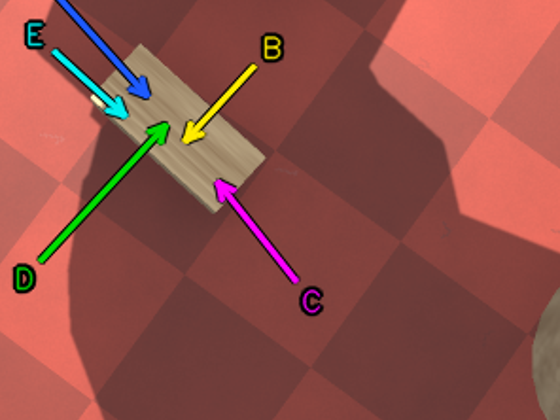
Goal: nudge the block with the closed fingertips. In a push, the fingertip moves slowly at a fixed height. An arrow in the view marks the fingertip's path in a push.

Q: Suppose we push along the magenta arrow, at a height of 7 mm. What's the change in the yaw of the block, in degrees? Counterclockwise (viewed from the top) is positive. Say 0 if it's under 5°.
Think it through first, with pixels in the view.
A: The push goes from (295, 280) to (218, 183).
In the view, it goes mostly up.
The center of mass is at (177, 130).
The push's line passes through the center of mass.
Pushing up, through the center of mass, slides it with almost no turn.
Answer: 0
